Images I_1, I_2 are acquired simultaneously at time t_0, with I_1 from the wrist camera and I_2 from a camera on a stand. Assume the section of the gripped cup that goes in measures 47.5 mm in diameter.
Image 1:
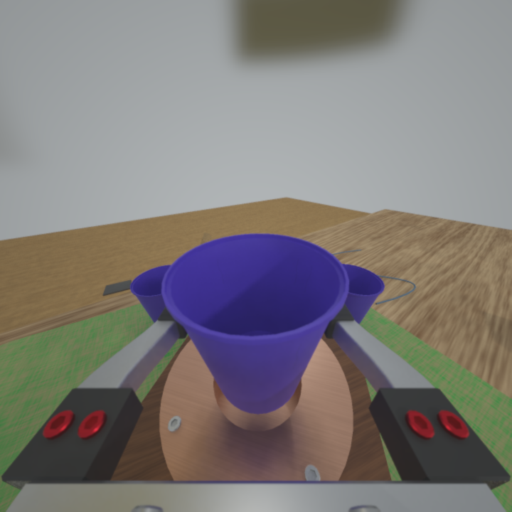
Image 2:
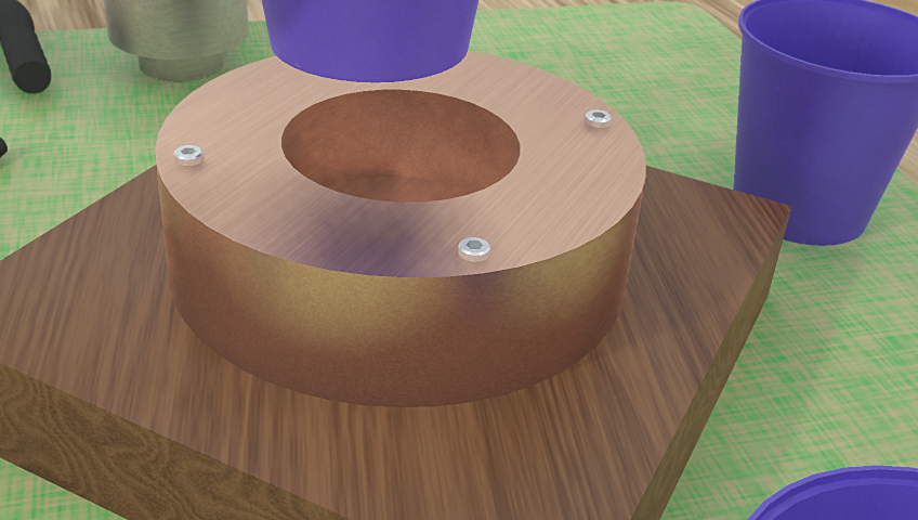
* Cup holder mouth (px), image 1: [257, 374]
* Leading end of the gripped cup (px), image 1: [258, 364]
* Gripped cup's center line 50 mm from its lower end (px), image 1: [256, 298]
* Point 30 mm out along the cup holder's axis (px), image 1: [257, 345]
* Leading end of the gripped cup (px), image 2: [369, 42]
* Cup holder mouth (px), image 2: [401, 140]
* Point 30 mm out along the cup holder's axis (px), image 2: [405, 28]
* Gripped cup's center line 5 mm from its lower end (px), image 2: [370, 22]
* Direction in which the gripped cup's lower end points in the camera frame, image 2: [-0.05, 0.84, 0.54]
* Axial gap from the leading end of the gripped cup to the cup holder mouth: 25.5 mm
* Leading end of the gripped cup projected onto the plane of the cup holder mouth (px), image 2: [368, 136]
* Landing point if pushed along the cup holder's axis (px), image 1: [258, 387]
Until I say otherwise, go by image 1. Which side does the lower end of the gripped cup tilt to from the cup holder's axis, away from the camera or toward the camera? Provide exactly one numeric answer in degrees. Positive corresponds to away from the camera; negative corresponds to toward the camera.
1
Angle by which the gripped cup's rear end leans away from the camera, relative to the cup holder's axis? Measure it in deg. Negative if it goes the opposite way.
-1
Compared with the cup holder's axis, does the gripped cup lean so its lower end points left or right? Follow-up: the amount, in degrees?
Right, 1 degree
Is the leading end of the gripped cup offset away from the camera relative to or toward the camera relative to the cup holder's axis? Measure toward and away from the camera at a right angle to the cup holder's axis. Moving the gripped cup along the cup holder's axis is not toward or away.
Toward
